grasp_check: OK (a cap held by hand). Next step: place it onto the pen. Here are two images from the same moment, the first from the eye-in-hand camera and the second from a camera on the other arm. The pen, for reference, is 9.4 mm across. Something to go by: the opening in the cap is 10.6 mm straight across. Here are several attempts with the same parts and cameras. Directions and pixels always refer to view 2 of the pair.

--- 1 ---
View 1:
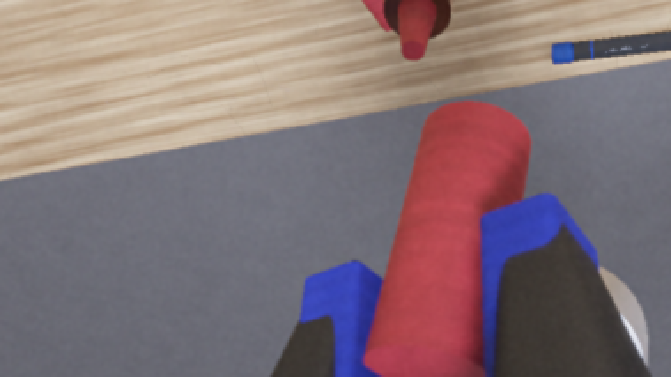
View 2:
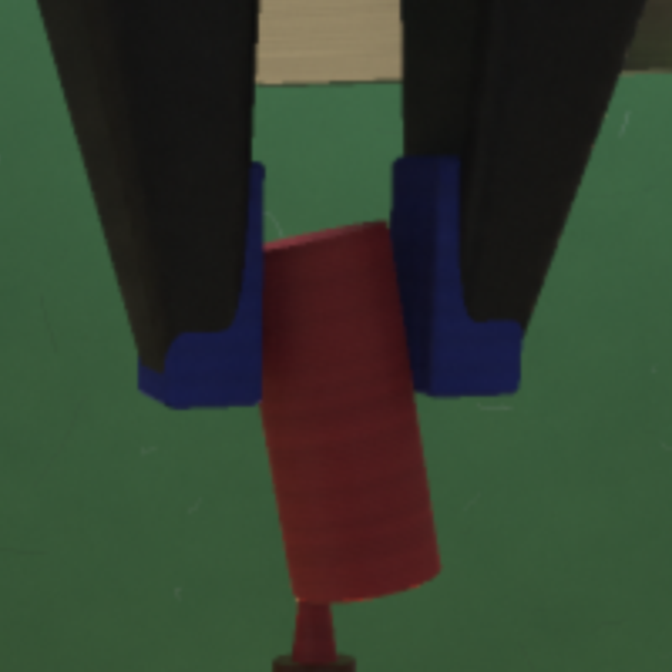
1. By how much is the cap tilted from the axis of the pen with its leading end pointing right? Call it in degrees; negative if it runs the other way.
9
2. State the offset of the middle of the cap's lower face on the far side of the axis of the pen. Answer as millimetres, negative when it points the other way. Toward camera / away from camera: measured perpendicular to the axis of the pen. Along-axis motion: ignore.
-13.0
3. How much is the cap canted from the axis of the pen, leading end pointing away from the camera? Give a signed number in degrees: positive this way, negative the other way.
5
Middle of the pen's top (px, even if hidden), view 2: [314, 583]

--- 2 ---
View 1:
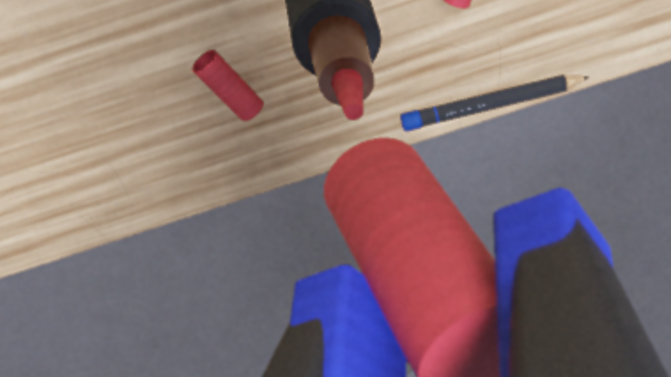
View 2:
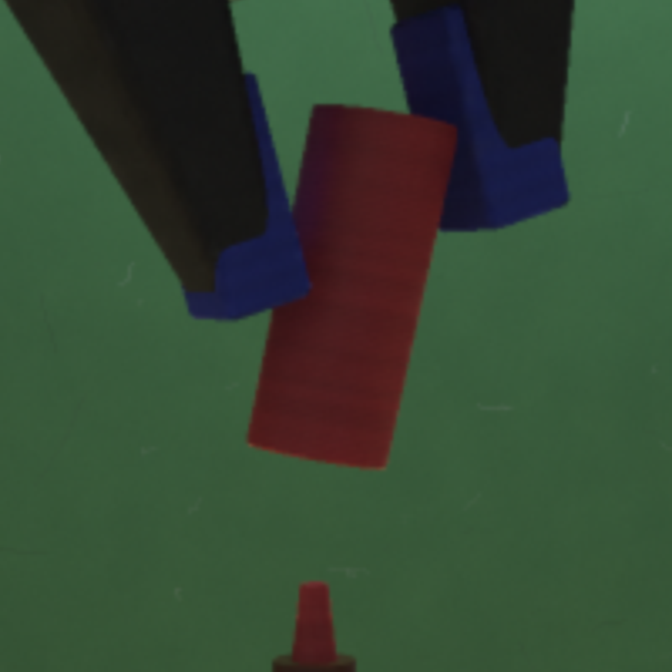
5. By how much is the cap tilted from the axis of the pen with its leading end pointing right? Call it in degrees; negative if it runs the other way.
-12
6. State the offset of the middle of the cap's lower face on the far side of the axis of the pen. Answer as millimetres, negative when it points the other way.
-2.4
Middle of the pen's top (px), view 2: [314, 583]

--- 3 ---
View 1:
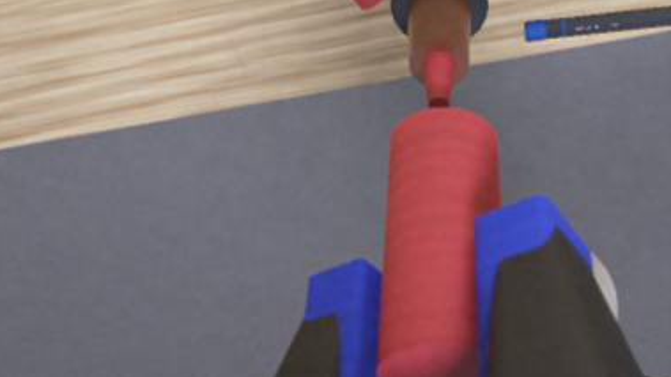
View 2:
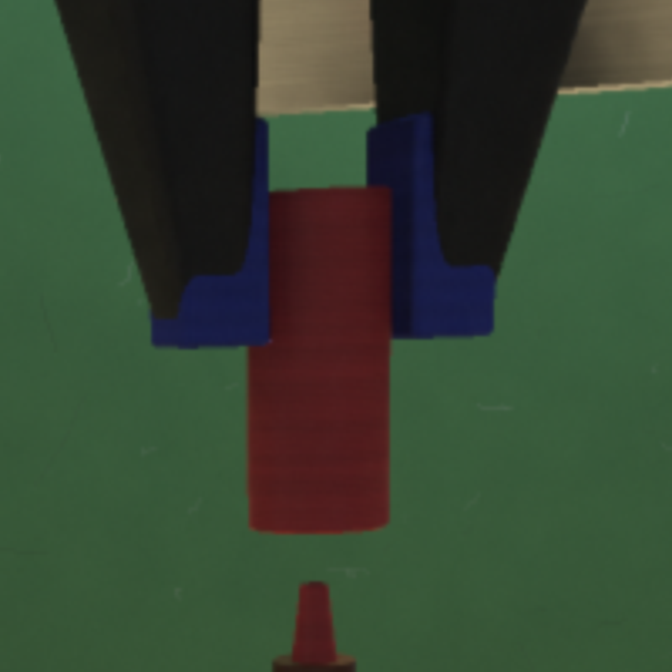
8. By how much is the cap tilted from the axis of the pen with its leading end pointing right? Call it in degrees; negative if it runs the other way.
0
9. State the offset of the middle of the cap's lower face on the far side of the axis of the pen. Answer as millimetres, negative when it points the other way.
-1.4
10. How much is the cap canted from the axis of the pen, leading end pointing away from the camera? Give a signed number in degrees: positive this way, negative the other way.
0
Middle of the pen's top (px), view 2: [314, 583]

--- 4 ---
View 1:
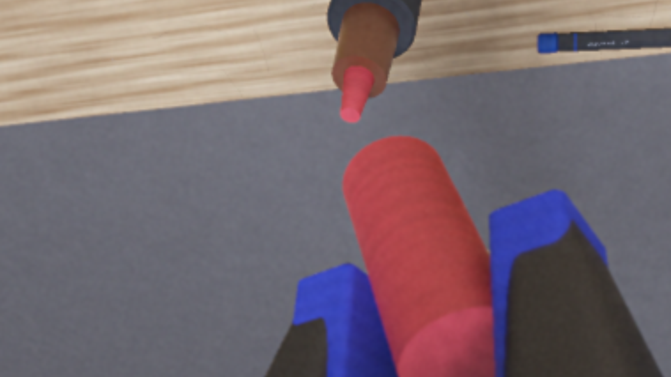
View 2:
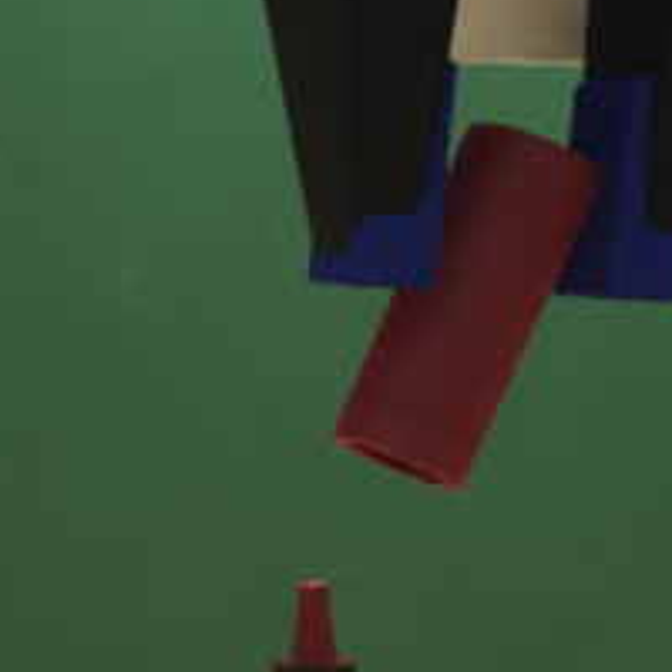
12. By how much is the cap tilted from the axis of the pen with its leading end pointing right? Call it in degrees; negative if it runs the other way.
-24
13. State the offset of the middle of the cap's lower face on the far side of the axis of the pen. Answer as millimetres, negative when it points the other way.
-0.9
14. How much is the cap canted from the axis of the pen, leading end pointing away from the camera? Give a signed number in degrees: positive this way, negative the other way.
-11
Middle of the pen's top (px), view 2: [314, 583]
